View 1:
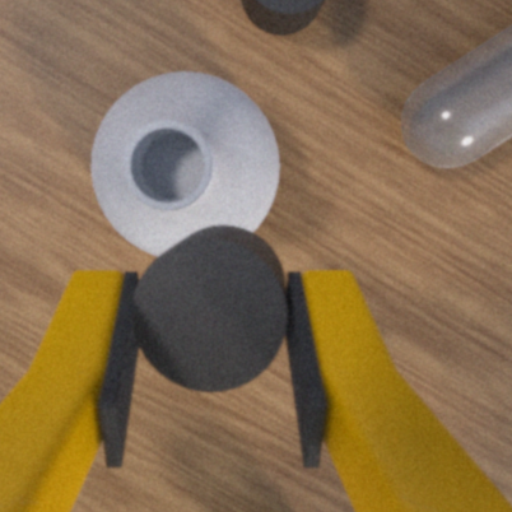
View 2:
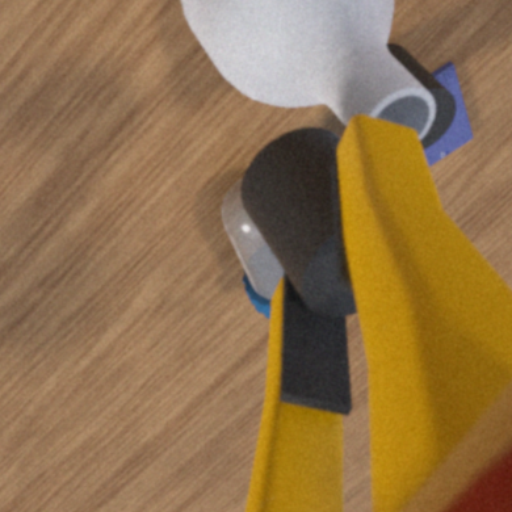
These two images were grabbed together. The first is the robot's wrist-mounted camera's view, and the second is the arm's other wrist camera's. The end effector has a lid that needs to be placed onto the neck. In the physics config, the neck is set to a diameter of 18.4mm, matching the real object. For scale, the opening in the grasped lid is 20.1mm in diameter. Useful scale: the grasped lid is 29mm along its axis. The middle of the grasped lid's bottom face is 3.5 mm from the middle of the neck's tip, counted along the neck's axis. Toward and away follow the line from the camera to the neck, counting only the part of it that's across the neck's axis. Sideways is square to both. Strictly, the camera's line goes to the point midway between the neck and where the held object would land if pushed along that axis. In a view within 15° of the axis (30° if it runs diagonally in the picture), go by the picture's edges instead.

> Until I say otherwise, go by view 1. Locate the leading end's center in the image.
(223, 286)

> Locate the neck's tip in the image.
(167, 165)

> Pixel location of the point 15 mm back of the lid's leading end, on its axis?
(216, 300)

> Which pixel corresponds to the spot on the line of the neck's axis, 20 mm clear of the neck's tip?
(156, 164)

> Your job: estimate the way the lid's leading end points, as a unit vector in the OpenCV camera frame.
[0.10, -0.11, 0.99]

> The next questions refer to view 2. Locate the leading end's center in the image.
(295, 178)

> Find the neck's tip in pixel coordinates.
(399, 125)

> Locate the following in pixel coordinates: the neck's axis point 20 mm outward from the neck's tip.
(450, 181)

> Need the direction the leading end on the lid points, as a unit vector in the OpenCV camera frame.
[-0.41, -0.61, 0.68]

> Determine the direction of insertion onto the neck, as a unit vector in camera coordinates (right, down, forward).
[-0.39, -0.66, 0.64]

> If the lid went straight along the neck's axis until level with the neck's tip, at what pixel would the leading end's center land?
(288, 168)

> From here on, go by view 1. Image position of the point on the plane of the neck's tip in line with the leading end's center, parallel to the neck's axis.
(223, 283)

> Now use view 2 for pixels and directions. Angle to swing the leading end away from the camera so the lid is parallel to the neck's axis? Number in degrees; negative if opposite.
-3

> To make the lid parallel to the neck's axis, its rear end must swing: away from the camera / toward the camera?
Away

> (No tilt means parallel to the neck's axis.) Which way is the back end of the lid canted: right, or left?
It's canted right.

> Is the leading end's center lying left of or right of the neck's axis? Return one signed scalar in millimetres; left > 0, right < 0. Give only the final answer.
24

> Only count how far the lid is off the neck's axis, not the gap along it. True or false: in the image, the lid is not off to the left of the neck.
False

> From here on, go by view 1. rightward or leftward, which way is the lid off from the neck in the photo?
rightward

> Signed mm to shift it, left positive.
11 mm
